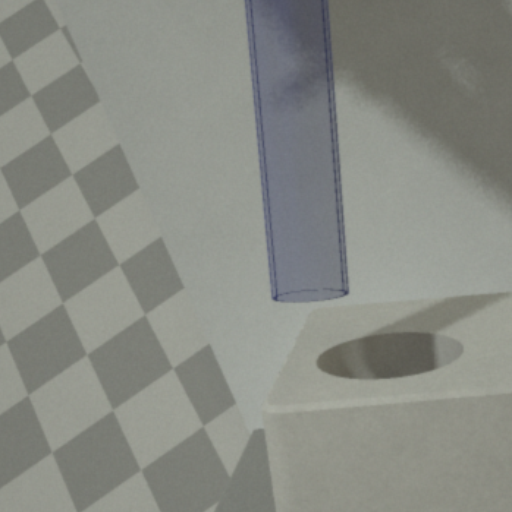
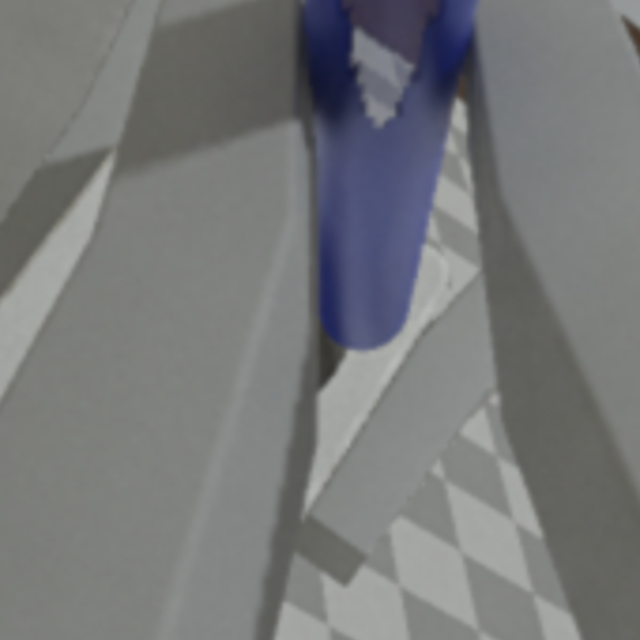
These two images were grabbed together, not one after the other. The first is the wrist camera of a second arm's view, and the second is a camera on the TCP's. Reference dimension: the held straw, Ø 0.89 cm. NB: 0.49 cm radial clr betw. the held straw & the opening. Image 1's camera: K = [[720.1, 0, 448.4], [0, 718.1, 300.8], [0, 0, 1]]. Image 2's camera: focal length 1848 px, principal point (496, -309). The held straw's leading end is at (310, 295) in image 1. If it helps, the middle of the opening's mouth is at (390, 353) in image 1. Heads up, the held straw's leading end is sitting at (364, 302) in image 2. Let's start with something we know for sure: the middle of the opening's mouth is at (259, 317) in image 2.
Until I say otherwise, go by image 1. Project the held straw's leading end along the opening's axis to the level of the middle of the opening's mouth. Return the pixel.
(320, 372)
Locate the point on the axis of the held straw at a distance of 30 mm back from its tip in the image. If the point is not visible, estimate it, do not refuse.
(288, 25)
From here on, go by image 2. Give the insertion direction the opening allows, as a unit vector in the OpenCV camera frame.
[-0.14, 0.50, 0.86]
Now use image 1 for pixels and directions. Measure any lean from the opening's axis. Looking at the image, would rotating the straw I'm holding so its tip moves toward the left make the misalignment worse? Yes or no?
Yes
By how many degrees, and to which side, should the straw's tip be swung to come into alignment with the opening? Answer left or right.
2 degrees, right
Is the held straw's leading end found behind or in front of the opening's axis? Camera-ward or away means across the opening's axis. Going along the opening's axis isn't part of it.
In front
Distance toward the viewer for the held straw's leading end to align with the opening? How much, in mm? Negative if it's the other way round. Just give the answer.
-4.1
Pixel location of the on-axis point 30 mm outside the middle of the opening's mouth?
(367, 109)
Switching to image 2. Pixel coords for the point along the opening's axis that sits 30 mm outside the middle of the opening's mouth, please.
(269, 245)
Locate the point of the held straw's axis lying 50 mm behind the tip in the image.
(374, 182)
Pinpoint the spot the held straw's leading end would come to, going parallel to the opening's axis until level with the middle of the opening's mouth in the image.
(357, 322)
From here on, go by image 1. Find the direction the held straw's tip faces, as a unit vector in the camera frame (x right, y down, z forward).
[0.05, 0.98, 0.18]
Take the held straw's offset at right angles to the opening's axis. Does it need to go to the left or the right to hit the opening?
right
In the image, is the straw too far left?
Yes
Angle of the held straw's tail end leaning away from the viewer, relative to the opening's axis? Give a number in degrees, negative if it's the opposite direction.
4
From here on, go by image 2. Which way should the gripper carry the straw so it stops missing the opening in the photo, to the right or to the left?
It should carry it to the left.
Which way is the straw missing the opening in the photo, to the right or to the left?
It's missing it to the right.
